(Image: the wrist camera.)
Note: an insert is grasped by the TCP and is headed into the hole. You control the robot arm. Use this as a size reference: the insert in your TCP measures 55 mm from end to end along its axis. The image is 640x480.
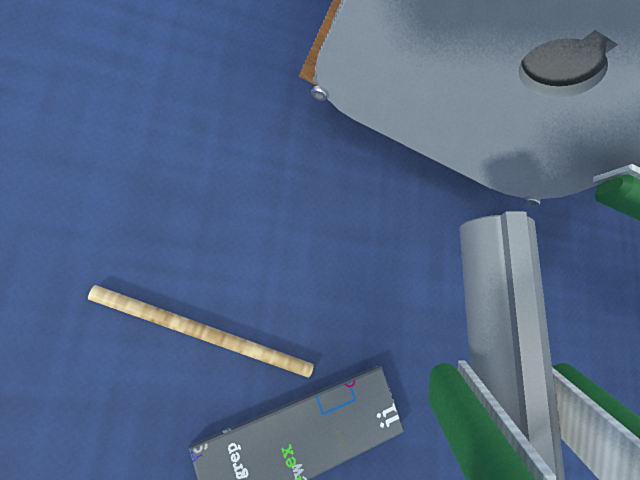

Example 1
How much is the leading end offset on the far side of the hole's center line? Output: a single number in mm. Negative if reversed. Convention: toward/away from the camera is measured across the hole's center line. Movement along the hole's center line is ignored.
9.2

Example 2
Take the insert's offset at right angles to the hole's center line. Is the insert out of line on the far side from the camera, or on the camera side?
On the far side from the camera, 9.2 mm.

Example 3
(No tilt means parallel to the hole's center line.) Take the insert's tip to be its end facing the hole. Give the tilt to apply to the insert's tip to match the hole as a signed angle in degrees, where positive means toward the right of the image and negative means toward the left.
+15.2°

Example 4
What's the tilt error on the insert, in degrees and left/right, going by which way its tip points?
15.2° left

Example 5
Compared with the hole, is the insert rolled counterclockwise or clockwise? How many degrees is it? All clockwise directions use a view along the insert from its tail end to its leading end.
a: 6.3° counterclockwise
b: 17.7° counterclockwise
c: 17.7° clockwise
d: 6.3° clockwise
b

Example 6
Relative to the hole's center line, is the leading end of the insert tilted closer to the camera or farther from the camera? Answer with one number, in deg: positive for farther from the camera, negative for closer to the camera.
-12.3

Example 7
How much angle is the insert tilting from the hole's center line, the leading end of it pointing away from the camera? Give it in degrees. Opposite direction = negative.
-12.3
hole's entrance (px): (561, 70)
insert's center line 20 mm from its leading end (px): (504, 313)
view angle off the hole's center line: 45.6°
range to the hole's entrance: 12.1 cm
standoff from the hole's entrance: 36.6 mm
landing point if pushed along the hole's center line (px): (522, 96)
